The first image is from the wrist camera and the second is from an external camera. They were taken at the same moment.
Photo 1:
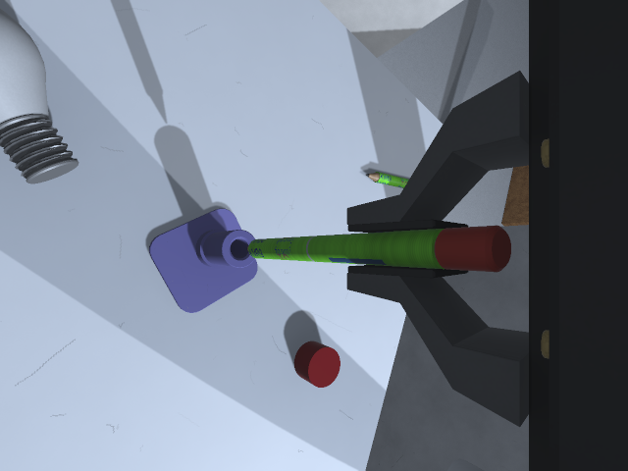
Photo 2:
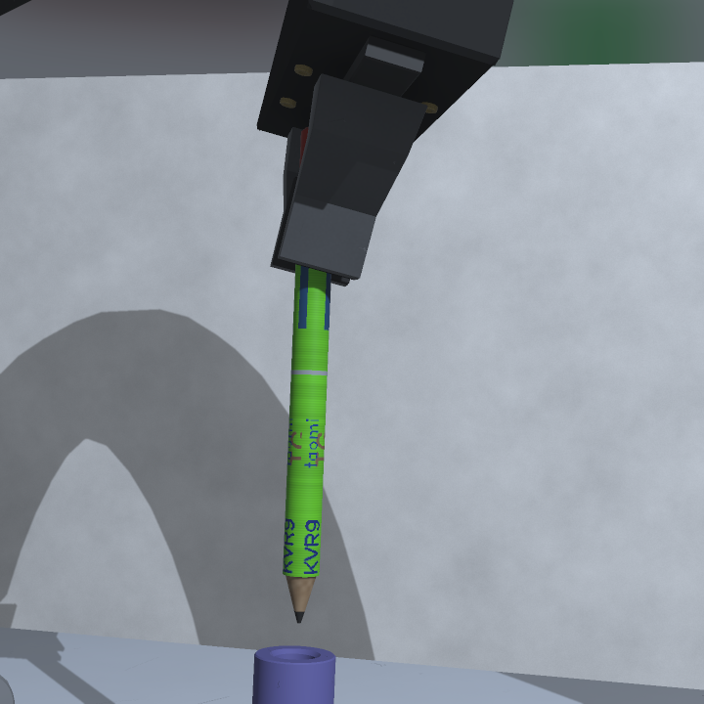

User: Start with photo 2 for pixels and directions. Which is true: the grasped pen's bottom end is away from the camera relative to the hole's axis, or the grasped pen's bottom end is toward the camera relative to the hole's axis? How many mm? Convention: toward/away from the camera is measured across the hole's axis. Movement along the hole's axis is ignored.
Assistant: 0.0 mm
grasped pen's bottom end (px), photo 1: (247, 248)
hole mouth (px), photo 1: (240, 248)
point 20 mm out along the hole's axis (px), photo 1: (254, 248)
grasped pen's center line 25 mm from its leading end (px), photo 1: (266, 248)
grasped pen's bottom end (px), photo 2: (299, 623)
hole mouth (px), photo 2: (295, 654)
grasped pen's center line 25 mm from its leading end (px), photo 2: (302, 533)
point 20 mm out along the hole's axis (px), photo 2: (298, 582)
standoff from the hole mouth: 8.7 mm
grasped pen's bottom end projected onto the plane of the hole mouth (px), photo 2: (297, 654)
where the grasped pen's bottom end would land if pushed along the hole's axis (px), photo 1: (241, 248)
